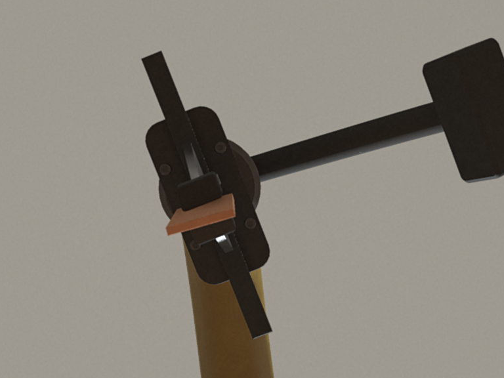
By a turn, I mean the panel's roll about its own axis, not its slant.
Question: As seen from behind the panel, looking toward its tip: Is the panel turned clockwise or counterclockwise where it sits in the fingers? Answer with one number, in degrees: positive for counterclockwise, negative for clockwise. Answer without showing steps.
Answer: 5
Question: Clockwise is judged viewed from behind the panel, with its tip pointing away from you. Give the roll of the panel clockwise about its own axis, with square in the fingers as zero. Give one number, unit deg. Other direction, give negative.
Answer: -5
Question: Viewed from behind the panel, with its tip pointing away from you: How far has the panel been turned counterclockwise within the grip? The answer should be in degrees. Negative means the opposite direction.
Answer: 5
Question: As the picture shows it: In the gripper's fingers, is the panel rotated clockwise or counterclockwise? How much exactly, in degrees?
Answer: 5° clockwise
